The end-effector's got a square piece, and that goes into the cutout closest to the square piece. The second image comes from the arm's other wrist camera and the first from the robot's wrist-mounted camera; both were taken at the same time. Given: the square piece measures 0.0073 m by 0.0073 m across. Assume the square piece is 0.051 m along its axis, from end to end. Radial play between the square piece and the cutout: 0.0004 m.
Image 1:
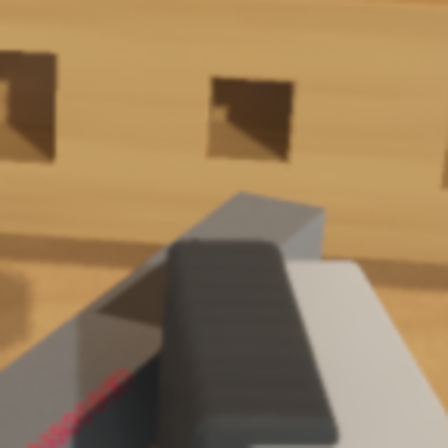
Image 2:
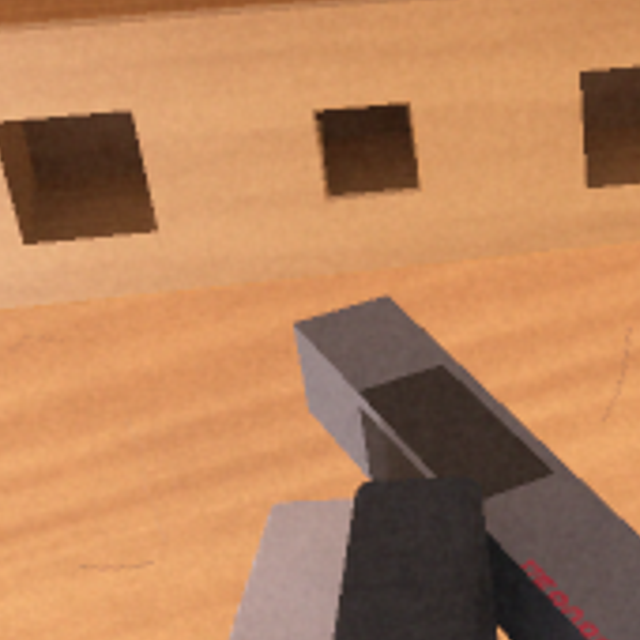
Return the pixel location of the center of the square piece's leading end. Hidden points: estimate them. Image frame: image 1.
(280, 241)
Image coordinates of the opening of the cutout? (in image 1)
(249, 121)
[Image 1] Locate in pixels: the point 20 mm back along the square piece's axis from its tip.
(174, 331)
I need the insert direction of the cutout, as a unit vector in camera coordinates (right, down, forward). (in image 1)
[0.15, -0.44, 0.88]
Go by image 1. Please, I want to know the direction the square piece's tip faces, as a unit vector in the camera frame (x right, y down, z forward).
[0.49, -0.39, 0.78]
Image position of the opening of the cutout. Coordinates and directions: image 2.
(369, 151)
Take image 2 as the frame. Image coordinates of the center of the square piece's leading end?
(345, 350)
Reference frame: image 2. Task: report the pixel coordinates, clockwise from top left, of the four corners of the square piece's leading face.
(297, 324), (380, 299), (391, 374), (310, 400)
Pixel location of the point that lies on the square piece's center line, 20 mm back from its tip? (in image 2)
(469, 479)
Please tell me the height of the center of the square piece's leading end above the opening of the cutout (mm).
33.1
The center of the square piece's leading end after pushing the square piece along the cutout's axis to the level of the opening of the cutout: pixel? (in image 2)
(327, 160)
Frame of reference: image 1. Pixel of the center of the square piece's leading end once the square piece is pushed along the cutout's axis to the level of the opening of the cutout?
(287, 118)
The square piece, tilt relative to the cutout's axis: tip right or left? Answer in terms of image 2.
left
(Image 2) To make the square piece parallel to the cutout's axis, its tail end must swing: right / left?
left
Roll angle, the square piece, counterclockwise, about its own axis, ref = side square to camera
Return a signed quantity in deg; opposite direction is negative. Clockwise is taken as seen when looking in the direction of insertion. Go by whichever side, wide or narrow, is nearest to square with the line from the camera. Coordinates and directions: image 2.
-30
